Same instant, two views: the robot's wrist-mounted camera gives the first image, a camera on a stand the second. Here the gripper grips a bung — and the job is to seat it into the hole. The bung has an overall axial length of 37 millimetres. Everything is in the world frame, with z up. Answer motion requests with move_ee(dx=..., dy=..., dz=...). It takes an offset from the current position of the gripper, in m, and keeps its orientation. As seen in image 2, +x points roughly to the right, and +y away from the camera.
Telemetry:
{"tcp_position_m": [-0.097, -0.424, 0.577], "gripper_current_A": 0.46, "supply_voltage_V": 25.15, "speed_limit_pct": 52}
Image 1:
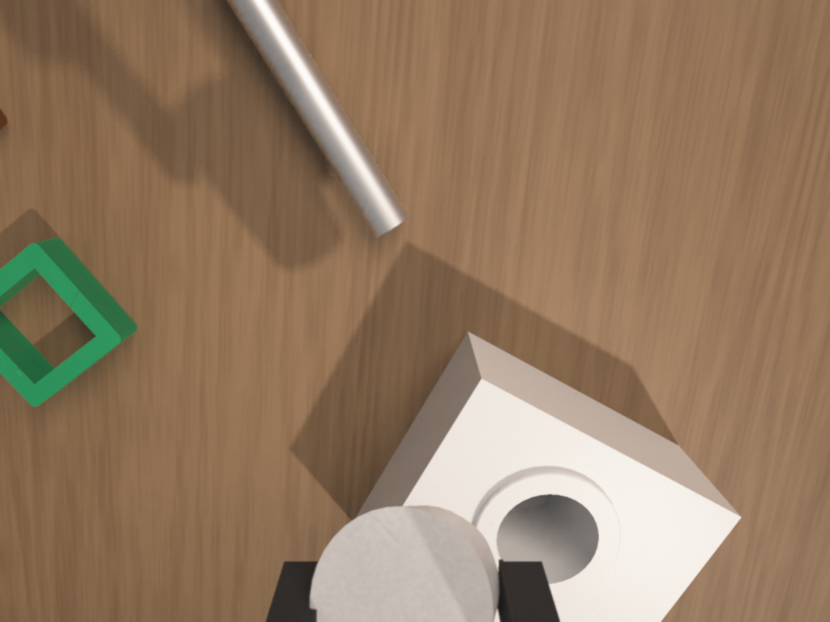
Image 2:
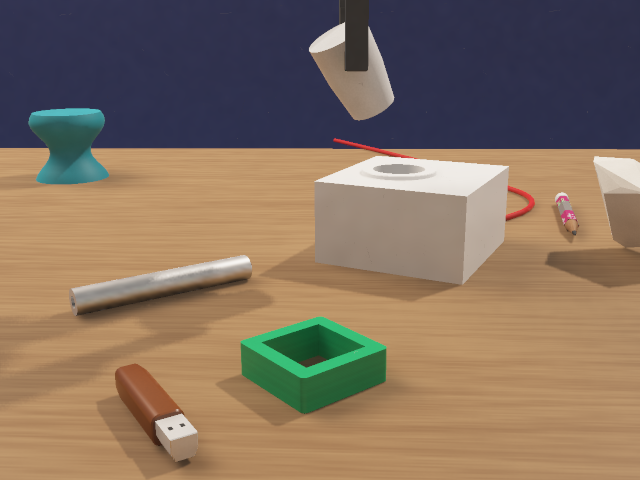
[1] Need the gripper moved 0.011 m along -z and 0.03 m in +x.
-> move_ee(dx=0.030, dy=0.000, dz=-0.011)
